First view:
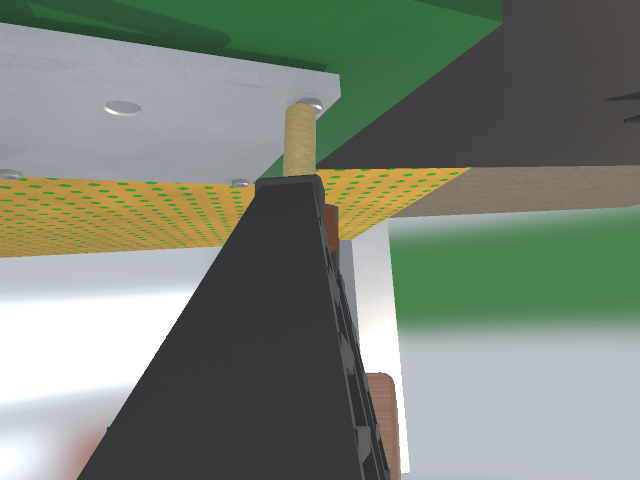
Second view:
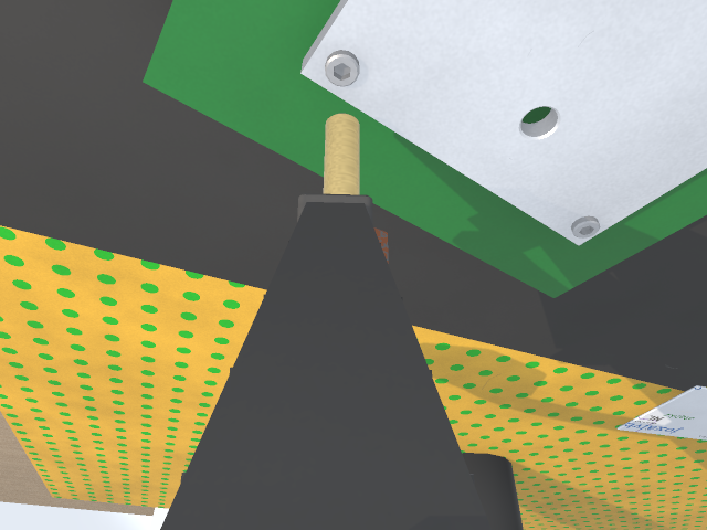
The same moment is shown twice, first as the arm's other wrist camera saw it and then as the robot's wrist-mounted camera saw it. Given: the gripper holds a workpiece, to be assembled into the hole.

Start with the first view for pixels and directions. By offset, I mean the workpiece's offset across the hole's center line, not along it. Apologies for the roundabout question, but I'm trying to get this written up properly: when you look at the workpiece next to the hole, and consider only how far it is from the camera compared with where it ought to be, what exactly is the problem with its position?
It's too close to the camera
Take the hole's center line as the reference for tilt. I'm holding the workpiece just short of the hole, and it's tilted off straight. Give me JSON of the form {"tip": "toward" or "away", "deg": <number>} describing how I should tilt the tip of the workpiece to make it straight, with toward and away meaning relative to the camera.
{"tip": "toward", "deg": 14}
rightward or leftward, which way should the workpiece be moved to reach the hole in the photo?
leftward
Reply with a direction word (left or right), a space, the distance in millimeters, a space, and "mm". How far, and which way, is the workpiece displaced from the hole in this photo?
right 36 mm
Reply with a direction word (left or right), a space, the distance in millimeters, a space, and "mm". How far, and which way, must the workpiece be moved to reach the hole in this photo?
left 36 mm
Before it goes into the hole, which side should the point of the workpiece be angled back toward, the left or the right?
It should be angled back toward the left.
